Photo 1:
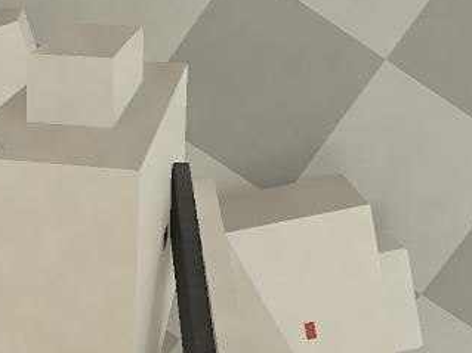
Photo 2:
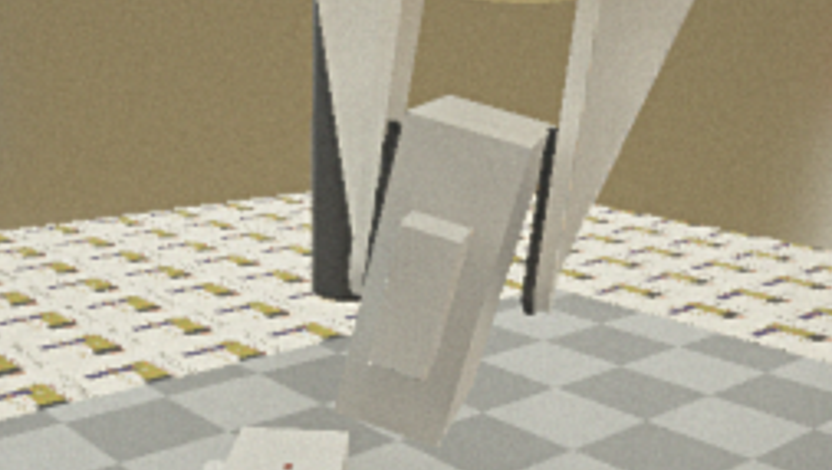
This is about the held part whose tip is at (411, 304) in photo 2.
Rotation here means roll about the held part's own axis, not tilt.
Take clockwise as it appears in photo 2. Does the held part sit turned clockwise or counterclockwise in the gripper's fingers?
clockwise

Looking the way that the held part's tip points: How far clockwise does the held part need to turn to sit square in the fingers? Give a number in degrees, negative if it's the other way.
12

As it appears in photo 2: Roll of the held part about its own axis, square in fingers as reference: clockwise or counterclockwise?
clockwise

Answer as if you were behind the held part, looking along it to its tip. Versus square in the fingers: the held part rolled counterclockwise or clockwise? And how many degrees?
counterclockwise, 12 degrees
